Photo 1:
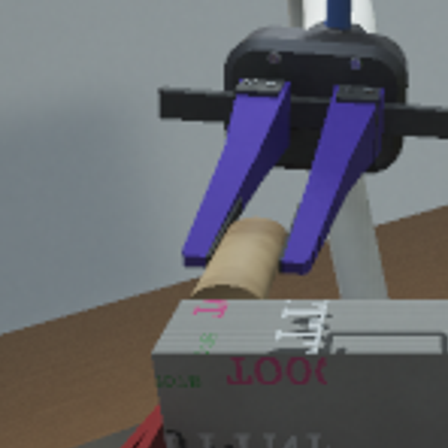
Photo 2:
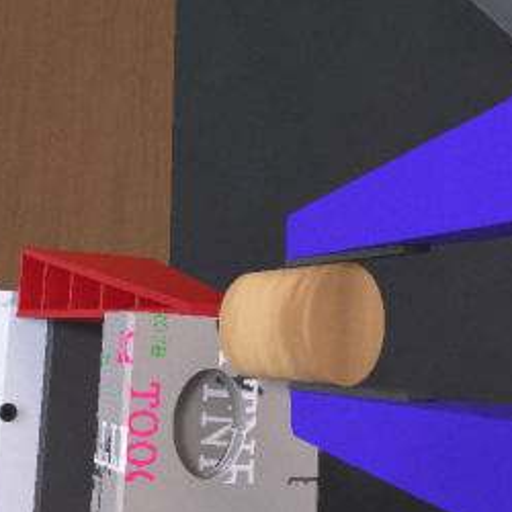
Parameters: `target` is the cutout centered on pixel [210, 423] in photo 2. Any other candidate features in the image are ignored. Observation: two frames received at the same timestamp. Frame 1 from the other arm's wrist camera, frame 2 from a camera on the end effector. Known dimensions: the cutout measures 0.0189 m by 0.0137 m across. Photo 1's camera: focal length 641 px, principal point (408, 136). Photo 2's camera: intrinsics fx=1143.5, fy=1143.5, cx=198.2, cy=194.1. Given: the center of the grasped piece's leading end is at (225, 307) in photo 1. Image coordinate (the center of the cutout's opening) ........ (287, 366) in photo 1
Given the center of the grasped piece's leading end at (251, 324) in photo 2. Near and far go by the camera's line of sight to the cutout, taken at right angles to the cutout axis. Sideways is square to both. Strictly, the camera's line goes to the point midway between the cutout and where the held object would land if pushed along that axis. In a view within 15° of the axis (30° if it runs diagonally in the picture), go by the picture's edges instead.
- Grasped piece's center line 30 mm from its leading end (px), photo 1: (255, 240)
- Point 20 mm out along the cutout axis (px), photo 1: (303, 305)
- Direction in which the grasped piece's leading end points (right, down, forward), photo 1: [0.00, 0.34, -0.94]
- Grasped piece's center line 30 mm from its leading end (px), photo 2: (338, 323)
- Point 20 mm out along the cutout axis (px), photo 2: (255, 433)
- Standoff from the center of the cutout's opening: 18.2 mm
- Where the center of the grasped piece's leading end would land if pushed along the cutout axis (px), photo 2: (210, 325)
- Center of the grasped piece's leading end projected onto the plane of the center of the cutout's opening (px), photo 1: (200, 362)

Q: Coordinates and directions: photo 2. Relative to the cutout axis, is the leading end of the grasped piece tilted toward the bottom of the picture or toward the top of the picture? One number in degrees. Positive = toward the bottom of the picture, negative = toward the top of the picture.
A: 0

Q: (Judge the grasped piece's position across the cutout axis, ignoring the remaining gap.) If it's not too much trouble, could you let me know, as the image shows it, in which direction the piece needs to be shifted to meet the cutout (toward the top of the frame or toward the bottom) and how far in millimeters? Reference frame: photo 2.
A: Toward the bottom of the frame, 16.8 mm

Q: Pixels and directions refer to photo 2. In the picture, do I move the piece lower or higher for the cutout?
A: Move it lower in the picture.

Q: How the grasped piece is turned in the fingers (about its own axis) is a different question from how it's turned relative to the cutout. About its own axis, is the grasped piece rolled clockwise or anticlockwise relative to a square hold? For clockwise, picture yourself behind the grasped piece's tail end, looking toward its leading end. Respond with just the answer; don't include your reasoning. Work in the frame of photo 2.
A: Clockwise
